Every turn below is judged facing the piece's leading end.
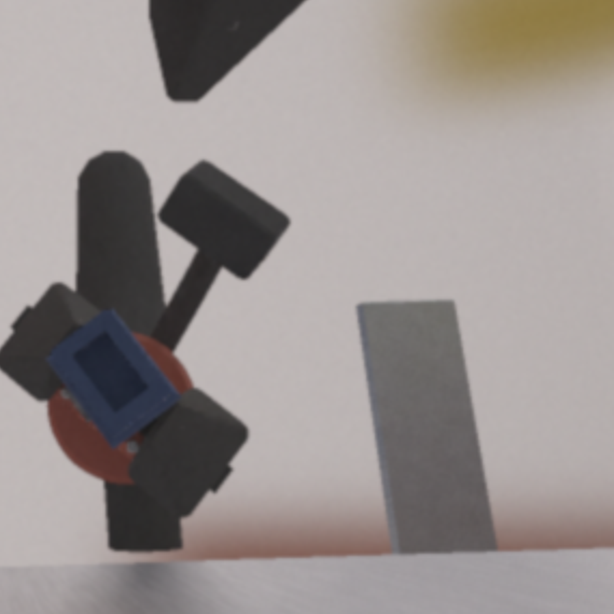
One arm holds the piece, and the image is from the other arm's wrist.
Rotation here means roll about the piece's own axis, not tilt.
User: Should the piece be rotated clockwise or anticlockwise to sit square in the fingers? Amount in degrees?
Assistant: 14° anticlockwise
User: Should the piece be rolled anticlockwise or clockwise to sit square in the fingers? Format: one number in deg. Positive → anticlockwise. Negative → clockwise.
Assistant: 14
